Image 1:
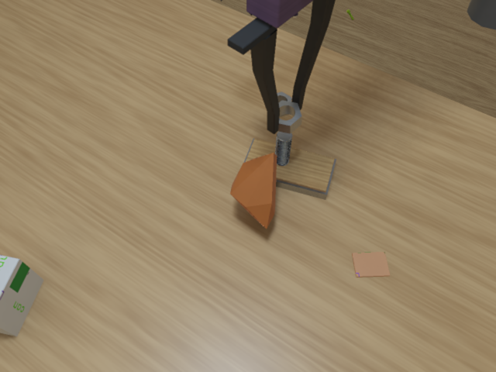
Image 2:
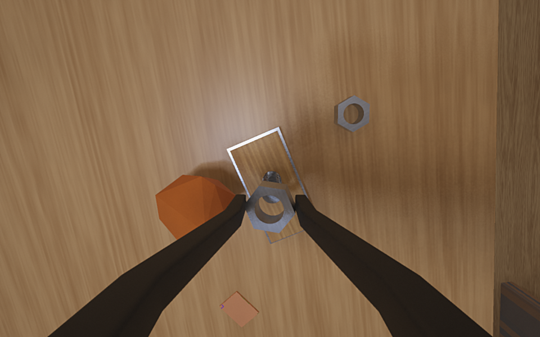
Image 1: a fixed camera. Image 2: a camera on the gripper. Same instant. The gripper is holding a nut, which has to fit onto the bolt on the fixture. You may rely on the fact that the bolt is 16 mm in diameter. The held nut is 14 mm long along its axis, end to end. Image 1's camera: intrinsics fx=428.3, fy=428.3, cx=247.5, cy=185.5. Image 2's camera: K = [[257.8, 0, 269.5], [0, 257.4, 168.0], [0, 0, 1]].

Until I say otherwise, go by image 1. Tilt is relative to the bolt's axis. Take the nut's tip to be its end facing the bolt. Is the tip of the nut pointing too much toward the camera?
No
